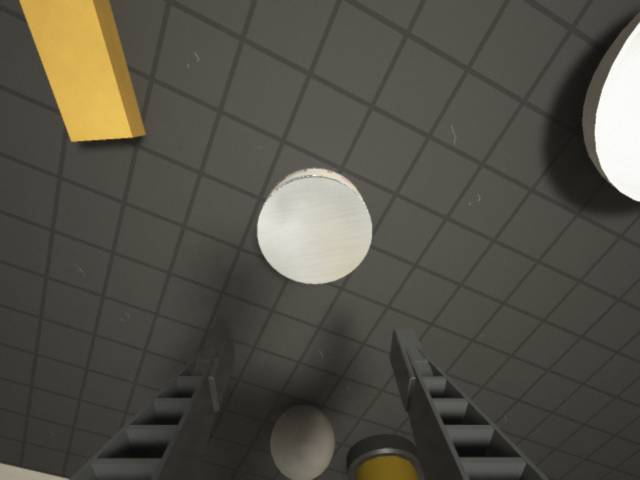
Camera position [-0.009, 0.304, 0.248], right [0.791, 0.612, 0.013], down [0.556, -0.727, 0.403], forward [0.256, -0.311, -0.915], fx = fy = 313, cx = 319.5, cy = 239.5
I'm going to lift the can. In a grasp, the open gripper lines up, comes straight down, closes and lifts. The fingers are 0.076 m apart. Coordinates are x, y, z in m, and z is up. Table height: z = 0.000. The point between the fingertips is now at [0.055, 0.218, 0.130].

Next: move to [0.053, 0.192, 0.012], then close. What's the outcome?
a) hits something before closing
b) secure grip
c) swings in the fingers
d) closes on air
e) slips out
a

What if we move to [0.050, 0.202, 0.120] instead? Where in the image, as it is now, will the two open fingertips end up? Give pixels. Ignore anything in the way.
[214, 345] and [359, 346]

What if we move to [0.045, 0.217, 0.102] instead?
[229, 300] and [365, 301]

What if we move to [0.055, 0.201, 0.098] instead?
[231, 324] and [359, 325]

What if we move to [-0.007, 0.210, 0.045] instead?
[179, 222] and [290, 223]
